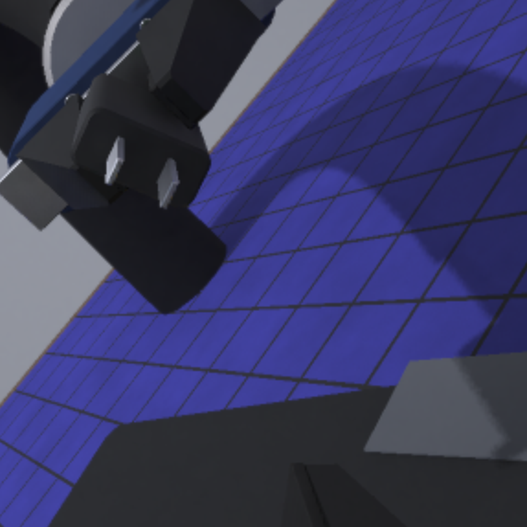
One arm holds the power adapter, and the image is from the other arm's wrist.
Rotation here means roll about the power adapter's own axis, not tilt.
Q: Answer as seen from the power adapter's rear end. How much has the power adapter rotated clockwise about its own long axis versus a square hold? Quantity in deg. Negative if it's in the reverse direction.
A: 21
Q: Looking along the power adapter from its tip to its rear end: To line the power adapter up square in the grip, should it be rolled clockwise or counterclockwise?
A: clockwise
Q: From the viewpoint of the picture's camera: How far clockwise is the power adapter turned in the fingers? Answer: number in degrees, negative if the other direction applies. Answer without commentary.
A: -21
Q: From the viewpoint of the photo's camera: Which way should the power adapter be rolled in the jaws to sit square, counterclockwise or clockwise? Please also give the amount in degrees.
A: clockwise, 21 degrees
